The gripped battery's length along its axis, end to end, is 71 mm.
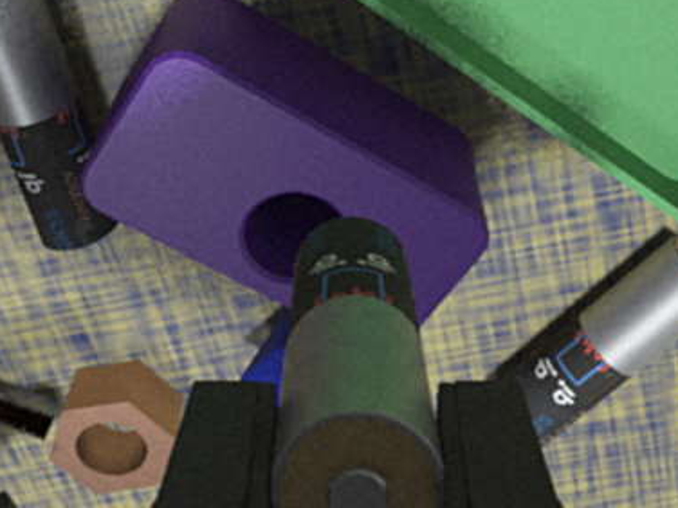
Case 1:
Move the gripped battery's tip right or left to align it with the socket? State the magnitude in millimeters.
11.7 mm left
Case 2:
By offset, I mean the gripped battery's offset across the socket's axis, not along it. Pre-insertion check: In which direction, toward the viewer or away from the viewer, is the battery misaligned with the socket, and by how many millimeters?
Toward the viewer, 19.9 mm
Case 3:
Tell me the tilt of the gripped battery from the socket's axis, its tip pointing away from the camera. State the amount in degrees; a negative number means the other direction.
15
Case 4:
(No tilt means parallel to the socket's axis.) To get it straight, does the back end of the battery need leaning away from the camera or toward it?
Away from the camera
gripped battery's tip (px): (351,269)
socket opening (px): (295,239)
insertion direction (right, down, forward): [-0.01, -0.44, 0.90]
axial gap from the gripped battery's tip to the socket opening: 37.7 mm
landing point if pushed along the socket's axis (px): (351,165)
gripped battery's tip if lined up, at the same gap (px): (286,352)
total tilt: 15°
